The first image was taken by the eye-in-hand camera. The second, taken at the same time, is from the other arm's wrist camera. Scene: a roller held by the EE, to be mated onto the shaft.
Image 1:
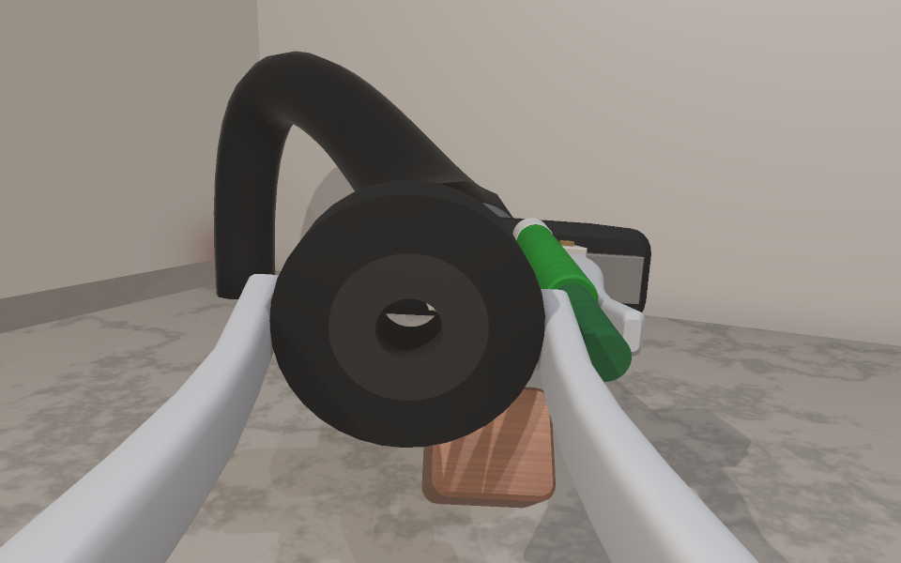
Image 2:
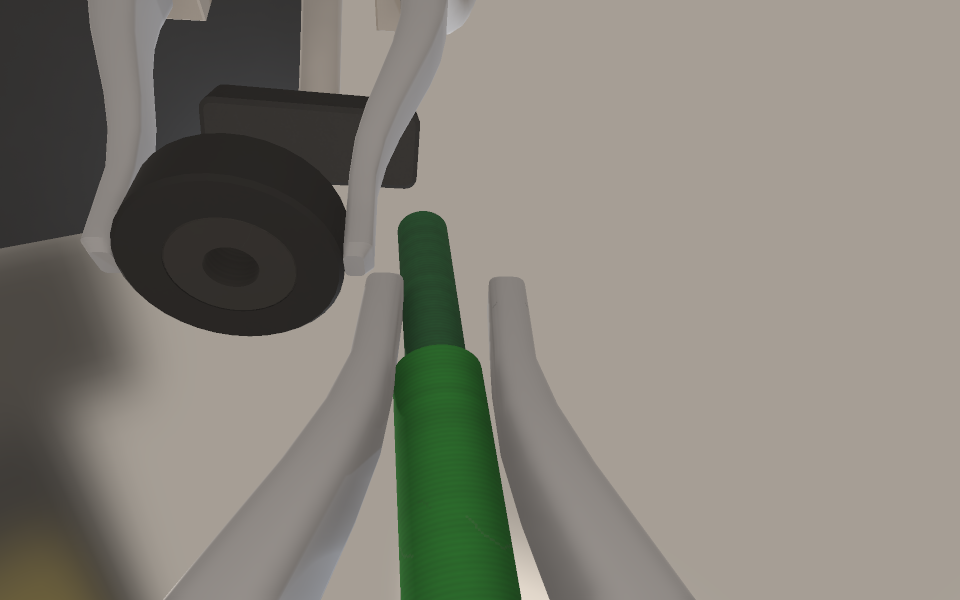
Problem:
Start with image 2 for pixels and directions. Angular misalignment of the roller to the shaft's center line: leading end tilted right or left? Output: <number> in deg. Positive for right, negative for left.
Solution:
-3
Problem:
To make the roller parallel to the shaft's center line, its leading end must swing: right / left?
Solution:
right
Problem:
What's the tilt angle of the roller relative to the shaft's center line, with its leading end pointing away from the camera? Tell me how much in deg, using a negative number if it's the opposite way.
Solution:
4
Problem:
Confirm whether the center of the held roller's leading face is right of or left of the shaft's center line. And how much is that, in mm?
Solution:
left, 31 mm
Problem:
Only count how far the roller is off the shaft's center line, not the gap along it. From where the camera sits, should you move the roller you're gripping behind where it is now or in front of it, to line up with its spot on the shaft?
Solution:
In front
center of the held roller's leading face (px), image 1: [410, 299]
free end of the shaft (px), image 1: [606, 358]
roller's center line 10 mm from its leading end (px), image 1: [409, 324]
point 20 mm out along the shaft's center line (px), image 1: [643, 418]
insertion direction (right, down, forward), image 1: [0.00, -0.26, 0.97]
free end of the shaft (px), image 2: [422, 231]
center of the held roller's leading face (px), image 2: [231, 267]
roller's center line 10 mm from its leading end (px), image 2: [242, 229]
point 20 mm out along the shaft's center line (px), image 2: [415, 167]
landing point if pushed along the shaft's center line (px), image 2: [229, 274]
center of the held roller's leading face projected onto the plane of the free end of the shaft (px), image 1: [411, 296]
